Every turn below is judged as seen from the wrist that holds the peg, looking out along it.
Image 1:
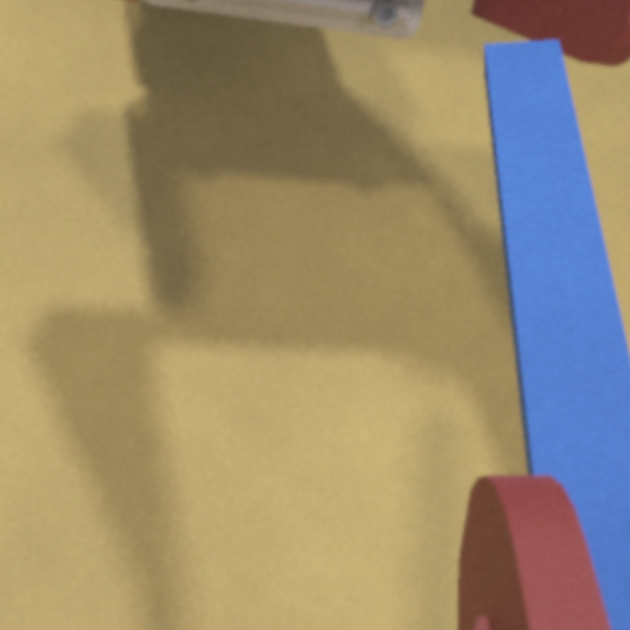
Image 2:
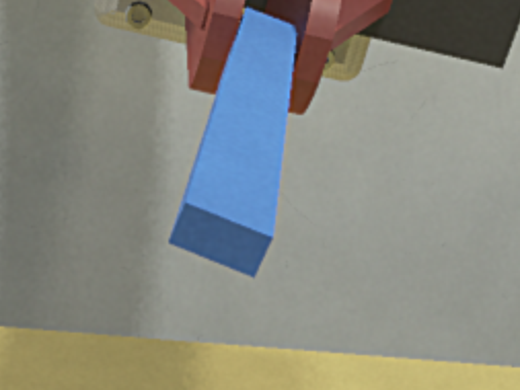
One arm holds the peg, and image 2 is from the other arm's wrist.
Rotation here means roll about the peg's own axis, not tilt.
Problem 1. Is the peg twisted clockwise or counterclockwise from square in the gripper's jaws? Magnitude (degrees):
counterclockwise, 6.8 degrees
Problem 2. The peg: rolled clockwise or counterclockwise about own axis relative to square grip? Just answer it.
counterclockwise
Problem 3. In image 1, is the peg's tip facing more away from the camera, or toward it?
away
